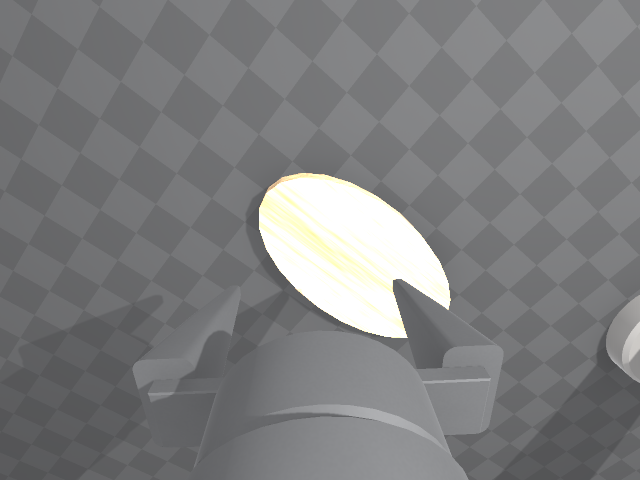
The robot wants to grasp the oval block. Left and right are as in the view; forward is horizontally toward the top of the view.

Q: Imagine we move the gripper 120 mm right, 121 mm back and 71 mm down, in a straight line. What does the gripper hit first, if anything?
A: Nothing
